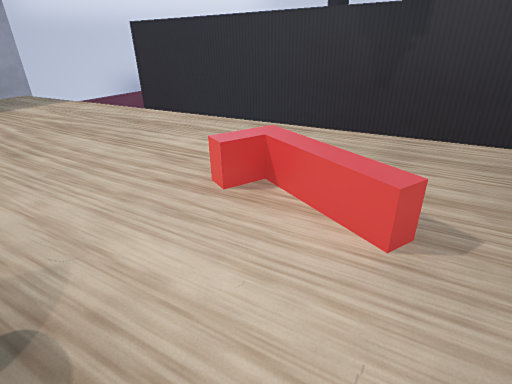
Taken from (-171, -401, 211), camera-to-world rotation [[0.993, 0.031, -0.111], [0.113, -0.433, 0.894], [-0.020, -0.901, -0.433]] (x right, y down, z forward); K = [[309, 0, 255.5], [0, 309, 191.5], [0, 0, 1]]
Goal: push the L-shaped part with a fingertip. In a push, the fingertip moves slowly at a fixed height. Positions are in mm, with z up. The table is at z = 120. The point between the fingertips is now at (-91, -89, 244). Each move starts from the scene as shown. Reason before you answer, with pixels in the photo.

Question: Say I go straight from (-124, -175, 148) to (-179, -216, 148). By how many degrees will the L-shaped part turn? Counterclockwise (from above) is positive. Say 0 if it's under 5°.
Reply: Center of mass: (297, 169)
Path: (356, 137) to (278, 154)
Looking along the push, its line passes 5 mm right of the center of mass.
Pushing on the right turns it counterclockwise.
Answer: 25

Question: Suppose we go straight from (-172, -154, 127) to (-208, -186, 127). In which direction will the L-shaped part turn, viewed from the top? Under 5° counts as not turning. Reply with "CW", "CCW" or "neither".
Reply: Center of mass: (297, 169)
Path: (290, 154) to (242, 167)
Looking along the push, its line passes 48 mm right of the center of mass.
Pushing on the right turns it counterclockwise.
Answer: CCW
